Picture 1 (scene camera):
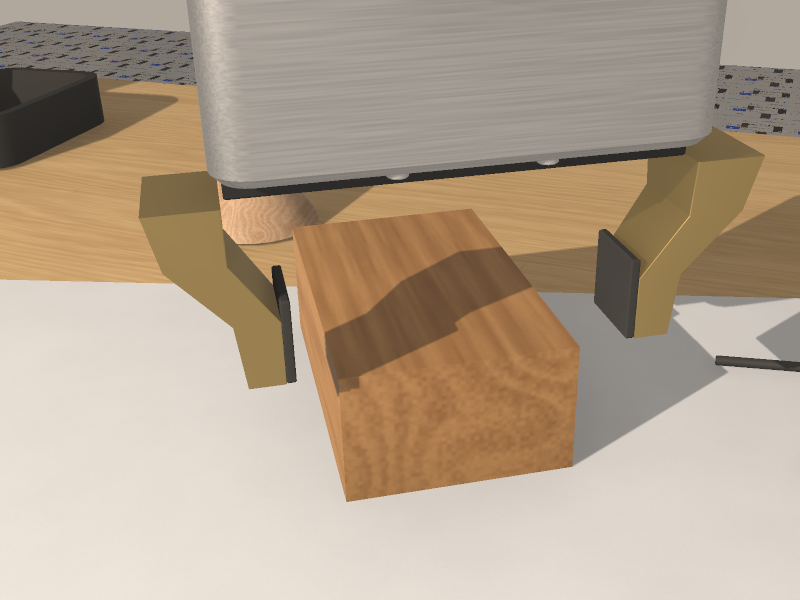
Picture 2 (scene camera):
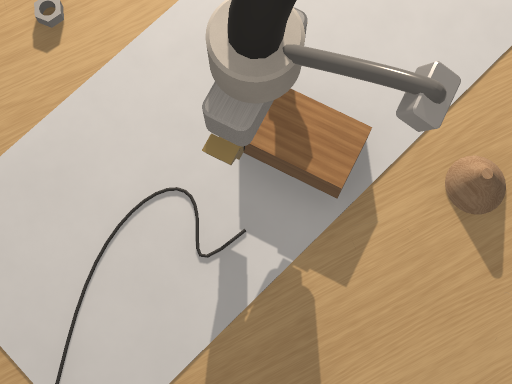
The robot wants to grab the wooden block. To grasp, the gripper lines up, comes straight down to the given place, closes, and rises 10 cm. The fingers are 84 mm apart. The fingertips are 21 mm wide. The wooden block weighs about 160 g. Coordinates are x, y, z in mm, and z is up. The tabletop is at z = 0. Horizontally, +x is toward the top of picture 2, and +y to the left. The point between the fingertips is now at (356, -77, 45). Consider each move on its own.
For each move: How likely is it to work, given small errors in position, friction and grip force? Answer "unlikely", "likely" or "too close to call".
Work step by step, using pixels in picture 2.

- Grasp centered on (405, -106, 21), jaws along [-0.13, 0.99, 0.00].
Open fingertips: (242, 71) and (329, 60)
Their height above the table: 21 mm
Way in: clear.
Between the pads: nothing. They close 7 mm to the side of it.
Answer: unlikely

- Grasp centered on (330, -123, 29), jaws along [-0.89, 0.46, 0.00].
Open fingertips: (285, 177) and (325, 99)
Their height above the table: 29 mm
Way in: clear.
The fingers overlap it by 10 mm from their tips.
Width at the pads: 64 mm
Once gripped, the pads press on it head-on.
Weight: about 160 g
Center of mass: (303, 139), 2 mm horizontally from the middle of where it's gripped
The pads can hold that.
Answer: likely

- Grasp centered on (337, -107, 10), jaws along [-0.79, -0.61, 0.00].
Open fingertips: (260, 104) and (315, 171)
Their height above the table: 10 mm
Way in: a finger hits the wooden block at (326, 156).
Answer: unlikely
